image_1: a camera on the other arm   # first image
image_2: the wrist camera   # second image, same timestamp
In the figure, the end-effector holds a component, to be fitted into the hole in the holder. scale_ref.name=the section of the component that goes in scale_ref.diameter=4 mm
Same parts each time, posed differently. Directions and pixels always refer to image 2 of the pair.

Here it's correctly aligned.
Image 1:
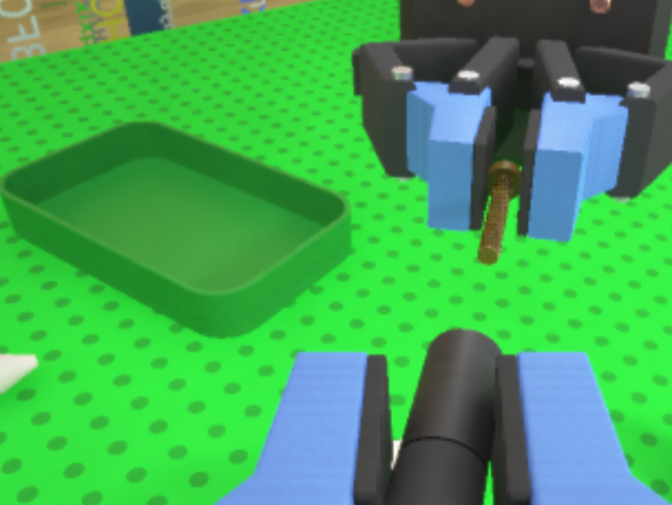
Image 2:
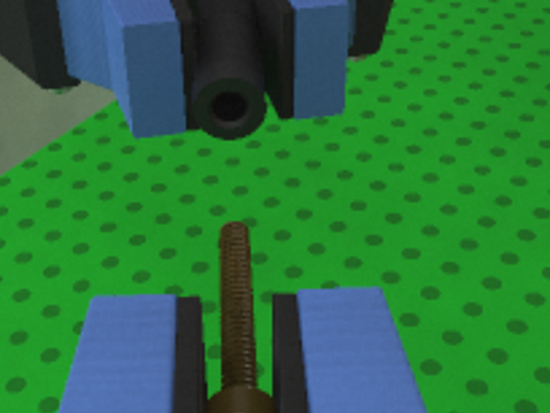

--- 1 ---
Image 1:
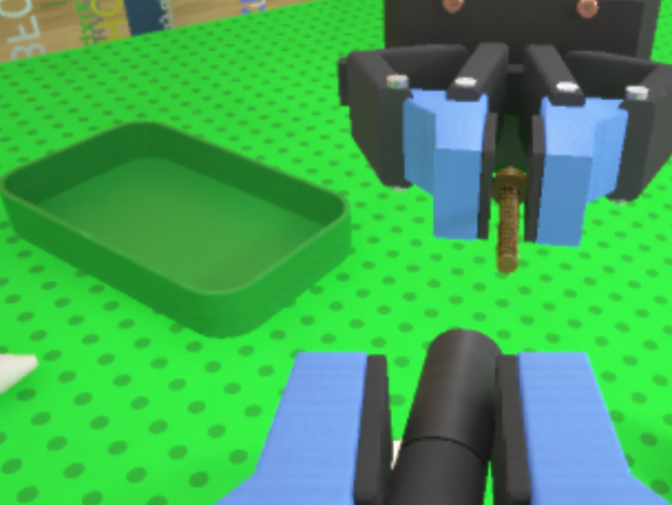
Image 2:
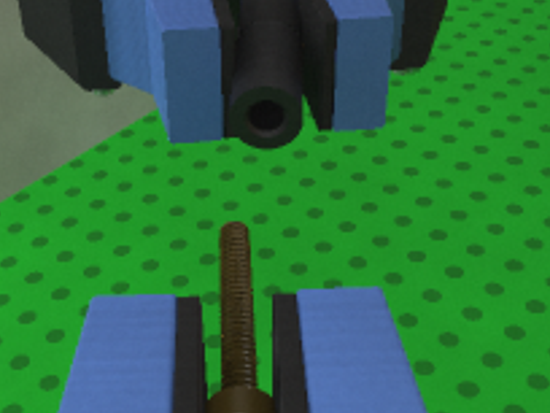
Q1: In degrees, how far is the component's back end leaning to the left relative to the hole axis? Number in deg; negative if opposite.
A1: -4

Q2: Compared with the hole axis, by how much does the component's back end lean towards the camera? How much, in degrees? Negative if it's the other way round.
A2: 0
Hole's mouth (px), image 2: (266, 118)
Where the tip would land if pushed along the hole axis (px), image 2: (242, 118)

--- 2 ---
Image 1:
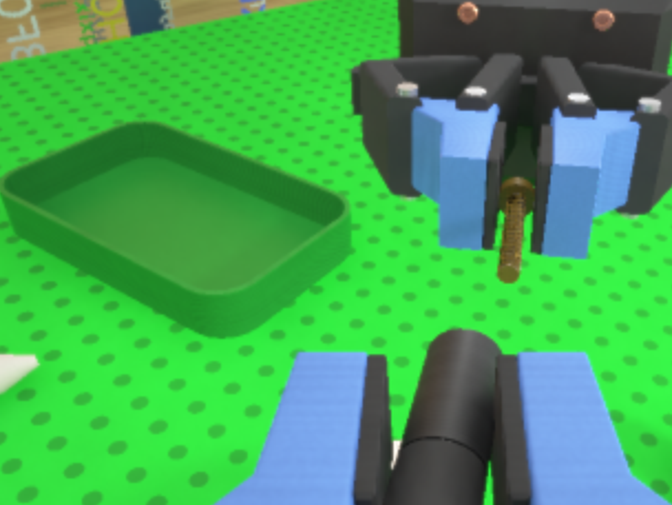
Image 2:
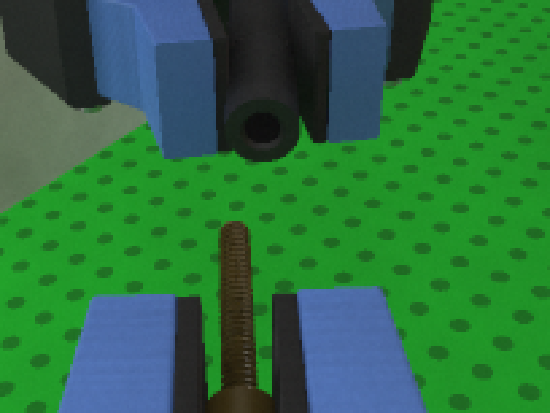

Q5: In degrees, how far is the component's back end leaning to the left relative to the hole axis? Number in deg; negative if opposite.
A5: -2

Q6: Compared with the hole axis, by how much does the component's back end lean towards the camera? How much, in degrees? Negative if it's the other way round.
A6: -2
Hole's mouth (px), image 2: (262, 131)
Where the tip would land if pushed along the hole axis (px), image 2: (235, 132)

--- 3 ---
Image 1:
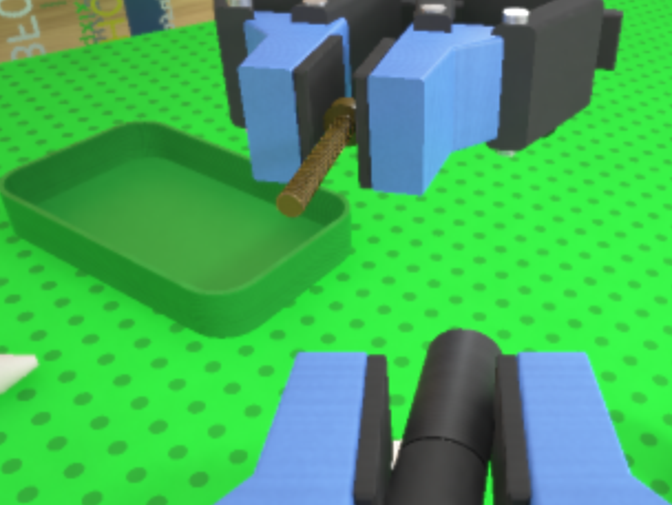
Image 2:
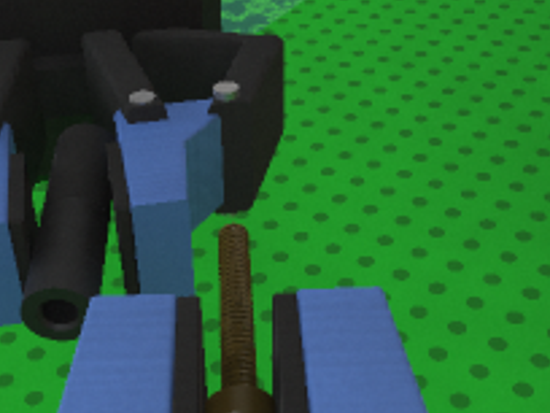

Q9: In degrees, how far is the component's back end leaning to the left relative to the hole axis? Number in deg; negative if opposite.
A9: 0

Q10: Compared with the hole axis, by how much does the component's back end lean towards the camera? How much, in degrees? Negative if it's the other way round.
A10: 1
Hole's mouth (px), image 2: (59, 315)
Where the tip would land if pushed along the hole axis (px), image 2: (232, 208)

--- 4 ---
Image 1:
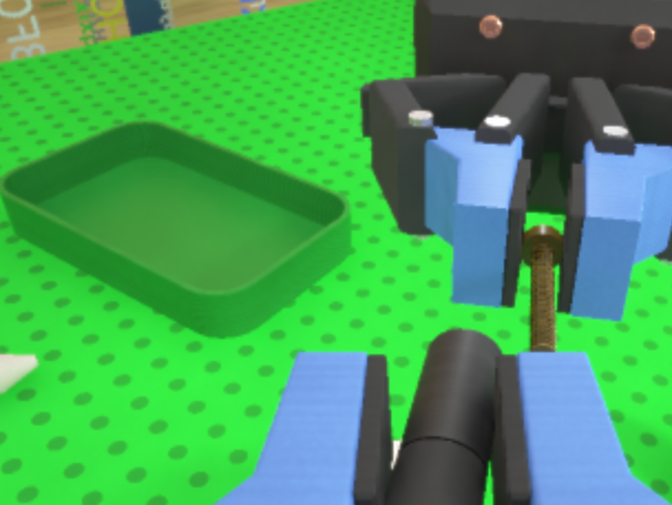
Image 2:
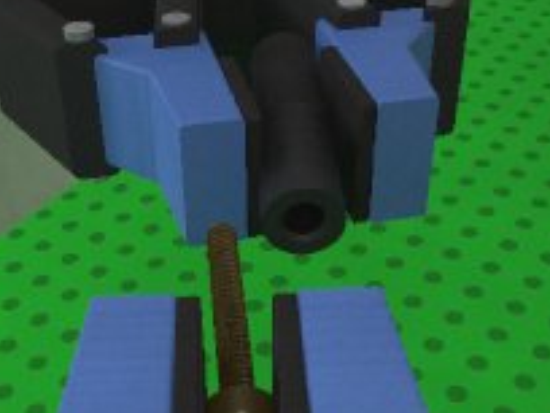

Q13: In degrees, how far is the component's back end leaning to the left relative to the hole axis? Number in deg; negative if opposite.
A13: -3

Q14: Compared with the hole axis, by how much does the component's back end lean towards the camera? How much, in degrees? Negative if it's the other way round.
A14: 0
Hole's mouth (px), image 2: (304, 222)
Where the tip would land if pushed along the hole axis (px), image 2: (221, 221)

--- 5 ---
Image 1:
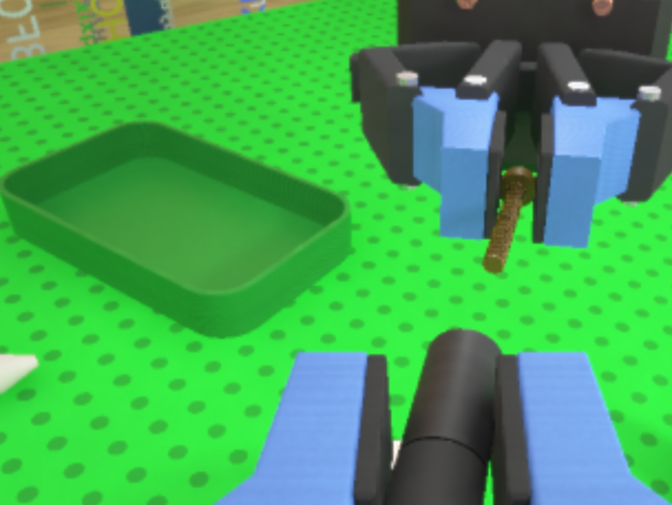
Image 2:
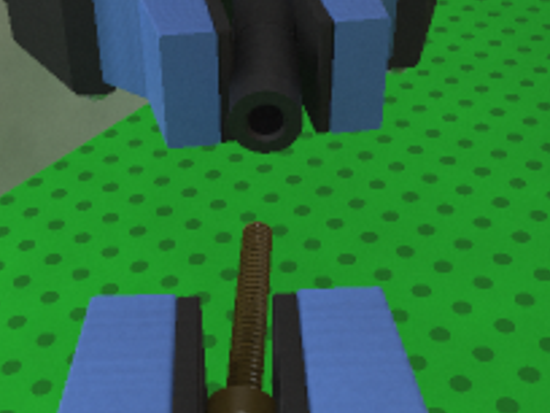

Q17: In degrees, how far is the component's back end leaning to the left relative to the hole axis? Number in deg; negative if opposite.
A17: 3

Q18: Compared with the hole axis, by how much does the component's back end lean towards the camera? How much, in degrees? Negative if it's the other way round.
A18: 0
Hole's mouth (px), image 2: (265, 123)
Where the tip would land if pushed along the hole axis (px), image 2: (257, 121)
